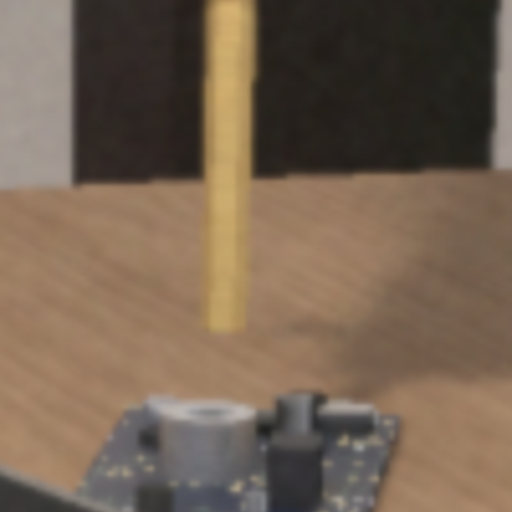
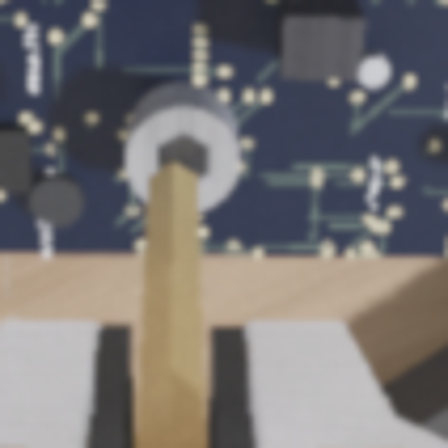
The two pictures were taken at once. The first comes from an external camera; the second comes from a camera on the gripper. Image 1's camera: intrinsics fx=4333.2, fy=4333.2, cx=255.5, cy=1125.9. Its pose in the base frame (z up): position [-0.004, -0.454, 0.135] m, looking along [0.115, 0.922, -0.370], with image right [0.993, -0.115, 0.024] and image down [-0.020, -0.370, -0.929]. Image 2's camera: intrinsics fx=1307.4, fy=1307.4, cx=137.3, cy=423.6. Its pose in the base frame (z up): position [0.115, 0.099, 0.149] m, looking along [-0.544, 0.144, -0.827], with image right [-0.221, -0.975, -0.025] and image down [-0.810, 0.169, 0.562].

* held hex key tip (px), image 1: (223, 329)
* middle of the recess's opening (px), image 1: (208, 411)
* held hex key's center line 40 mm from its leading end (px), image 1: (230, 18)
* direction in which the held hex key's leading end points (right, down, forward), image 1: [-0.02, 0.93, 0.37]
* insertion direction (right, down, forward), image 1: [-0.02, 0.93, 0.37]
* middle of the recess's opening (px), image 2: (182, 162)
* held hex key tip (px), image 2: (172, 188)
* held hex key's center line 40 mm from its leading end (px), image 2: (171, 395)
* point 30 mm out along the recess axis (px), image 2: (183, 289)
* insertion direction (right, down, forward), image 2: [0.03, -0.56, 0.83]
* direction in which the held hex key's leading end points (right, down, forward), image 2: [0.03, -0.56, 0.83]
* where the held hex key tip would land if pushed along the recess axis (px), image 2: (173, 148)
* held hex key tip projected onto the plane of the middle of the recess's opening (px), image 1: (222, 410)
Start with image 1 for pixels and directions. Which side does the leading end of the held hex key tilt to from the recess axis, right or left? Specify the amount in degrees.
0°
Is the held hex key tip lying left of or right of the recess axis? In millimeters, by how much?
right, 1.7 mm
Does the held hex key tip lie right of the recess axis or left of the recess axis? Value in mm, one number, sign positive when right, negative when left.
1.7
